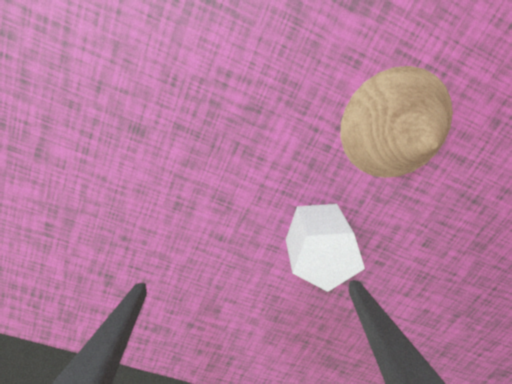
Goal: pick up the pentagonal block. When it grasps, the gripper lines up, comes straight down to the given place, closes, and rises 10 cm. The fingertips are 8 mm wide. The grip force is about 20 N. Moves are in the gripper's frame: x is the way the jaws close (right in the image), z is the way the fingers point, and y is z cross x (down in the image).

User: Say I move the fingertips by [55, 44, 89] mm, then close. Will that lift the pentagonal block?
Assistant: Yes

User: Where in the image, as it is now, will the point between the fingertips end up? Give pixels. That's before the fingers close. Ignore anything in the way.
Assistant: [320, 253]

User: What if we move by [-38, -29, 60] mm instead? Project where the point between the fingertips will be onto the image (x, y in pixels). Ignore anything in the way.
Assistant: [182, 178]

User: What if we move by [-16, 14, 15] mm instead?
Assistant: [216, 290]

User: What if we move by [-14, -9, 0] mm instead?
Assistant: [217, 271]

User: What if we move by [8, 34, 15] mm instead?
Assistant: [264, 318]
